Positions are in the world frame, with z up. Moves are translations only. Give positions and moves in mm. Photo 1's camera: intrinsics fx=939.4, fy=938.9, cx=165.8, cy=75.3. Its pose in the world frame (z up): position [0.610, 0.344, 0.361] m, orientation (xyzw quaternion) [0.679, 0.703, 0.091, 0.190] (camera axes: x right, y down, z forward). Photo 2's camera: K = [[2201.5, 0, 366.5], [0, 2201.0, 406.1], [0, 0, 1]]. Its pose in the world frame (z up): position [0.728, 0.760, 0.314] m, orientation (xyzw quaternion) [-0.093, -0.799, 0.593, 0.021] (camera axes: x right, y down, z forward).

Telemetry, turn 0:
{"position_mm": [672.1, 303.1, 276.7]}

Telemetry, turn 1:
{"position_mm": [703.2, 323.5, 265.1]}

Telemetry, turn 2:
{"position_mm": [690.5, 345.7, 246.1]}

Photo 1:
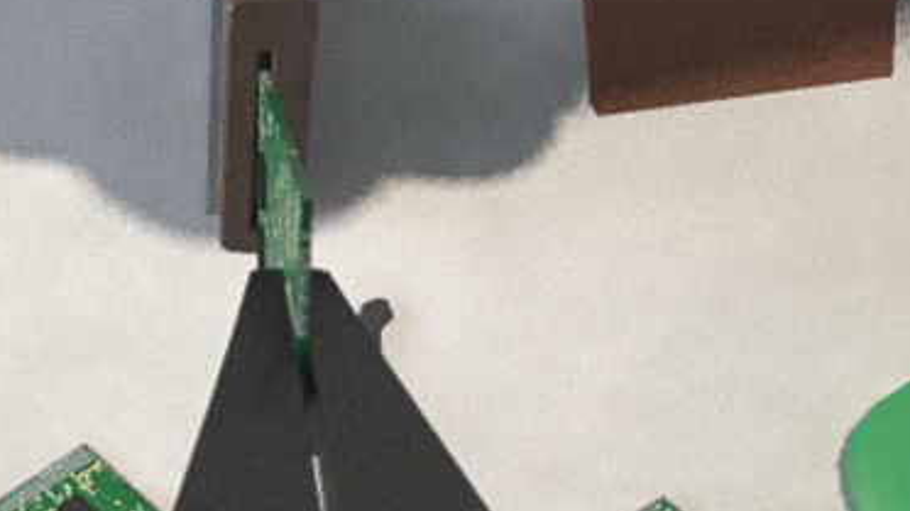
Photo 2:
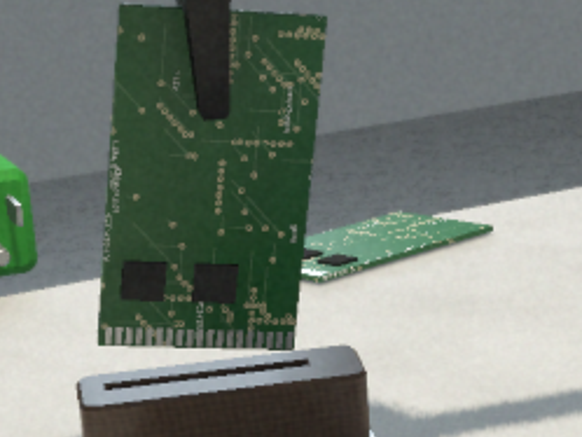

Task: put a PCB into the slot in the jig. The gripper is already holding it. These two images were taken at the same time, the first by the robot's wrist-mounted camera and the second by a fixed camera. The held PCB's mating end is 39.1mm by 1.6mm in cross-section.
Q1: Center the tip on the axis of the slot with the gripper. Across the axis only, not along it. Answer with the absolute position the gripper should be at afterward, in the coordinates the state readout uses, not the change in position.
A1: [688.8, 345.7, 246.1]
